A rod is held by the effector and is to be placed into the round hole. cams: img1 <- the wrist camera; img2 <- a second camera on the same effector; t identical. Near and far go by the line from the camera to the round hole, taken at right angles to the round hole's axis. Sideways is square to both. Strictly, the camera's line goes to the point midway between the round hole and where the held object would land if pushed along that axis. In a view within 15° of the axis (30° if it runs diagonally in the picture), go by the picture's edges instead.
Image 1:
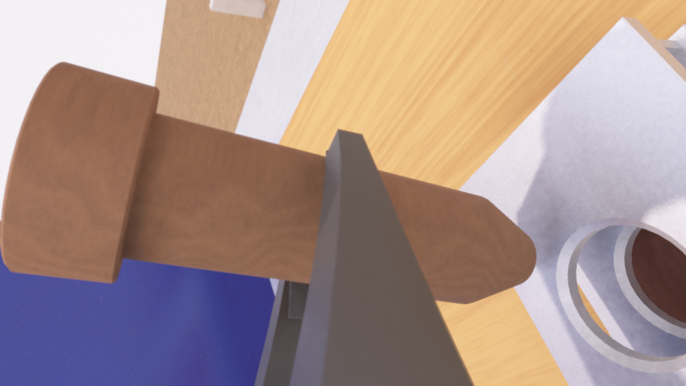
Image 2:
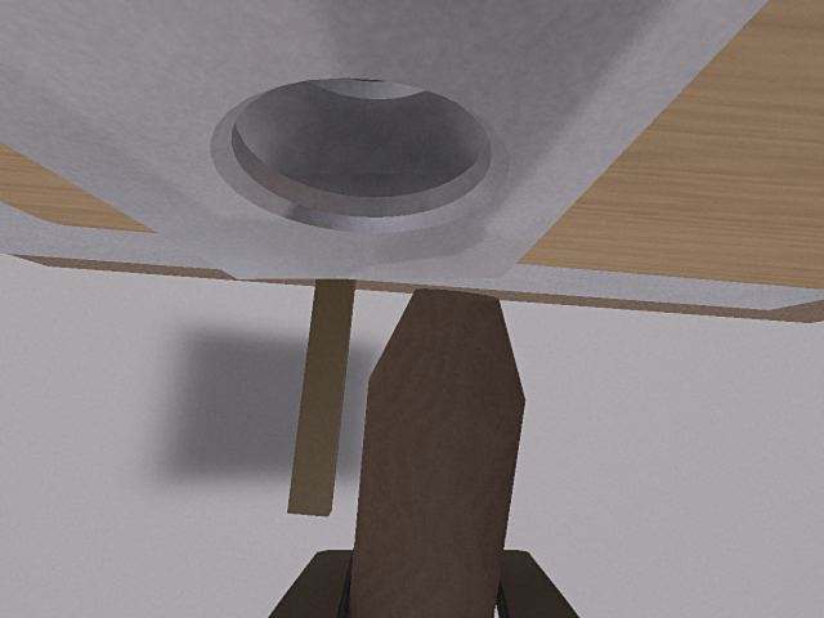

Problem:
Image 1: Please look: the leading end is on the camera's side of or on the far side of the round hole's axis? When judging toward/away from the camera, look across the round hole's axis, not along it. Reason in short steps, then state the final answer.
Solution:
Image 1: leading end at (514, 258), round hole at (624, 293)
Image 2: leading end at (456, 294), round hole at (366, 182)
Let g be the gap along the axis, d the offset away from image 1's camera, and s the offset downward in image 1
s ≈ -15.9 mm
In image 1 it looks 18.7 mm out along the axis: 0.56 g + 0.82 d + 0.09 s = 18.7
In image 2 it looks 17.7 mm out along the axis: 0.89 g + 0.03 d - 0.46 s = 17.7
Solving: g = 11.1 mm, d = 17.0 mm
Answer: Far side
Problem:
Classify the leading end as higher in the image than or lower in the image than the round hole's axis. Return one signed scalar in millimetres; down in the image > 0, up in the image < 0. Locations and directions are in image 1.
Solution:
-15.9
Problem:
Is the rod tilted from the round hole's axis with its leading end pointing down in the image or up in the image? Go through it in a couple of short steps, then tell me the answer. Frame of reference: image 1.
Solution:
Leading end at (514, 258)
50 mm back along its center line: (347, 225)
If it were straight, that would be at (352, 299)
The difference has a component of 72.2 px up in the image
At about 4.54 px/mm, that's 72.2 / 4.54 = 15.9 mm
Its tail end leans asin(15.9 / 50) = 19° that way, so its leading end points down in the image
Answer: Down
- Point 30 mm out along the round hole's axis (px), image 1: (539, 325)
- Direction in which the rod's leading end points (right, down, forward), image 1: [0.90, 0.20, 0.38]
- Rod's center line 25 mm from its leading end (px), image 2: (440, 430)
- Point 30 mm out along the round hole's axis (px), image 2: (363, 420)
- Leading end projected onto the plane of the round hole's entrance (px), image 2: (454, 233)
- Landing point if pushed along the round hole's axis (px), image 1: (542, 250)
